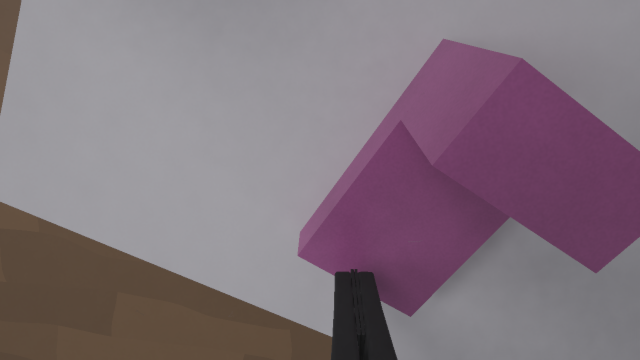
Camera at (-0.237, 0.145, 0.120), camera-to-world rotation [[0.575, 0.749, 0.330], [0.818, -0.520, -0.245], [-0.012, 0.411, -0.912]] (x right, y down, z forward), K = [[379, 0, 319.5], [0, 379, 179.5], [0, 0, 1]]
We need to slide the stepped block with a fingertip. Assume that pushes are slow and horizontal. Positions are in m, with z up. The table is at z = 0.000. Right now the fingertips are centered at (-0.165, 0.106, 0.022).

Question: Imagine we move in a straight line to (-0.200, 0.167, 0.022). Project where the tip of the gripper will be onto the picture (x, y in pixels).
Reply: (480, 84)

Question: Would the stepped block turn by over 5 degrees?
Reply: Yes
